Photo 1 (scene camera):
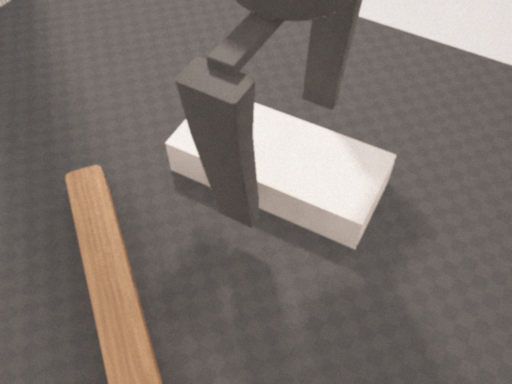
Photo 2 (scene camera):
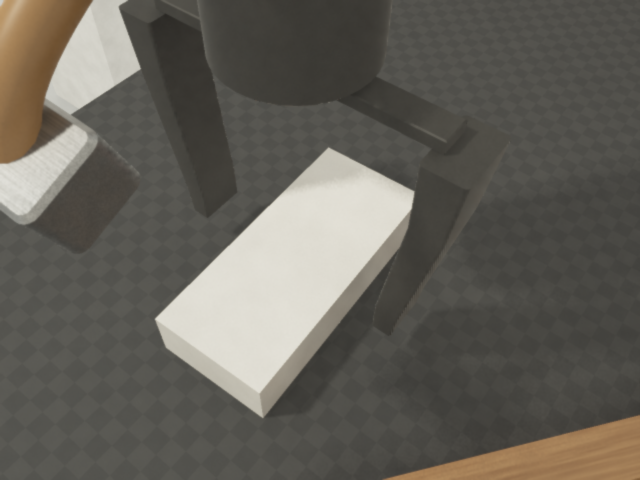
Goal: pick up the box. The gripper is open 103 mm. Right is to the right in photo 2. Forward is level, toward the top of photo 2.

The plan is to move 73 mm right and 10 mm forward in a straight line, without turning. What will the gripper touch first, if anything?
The box
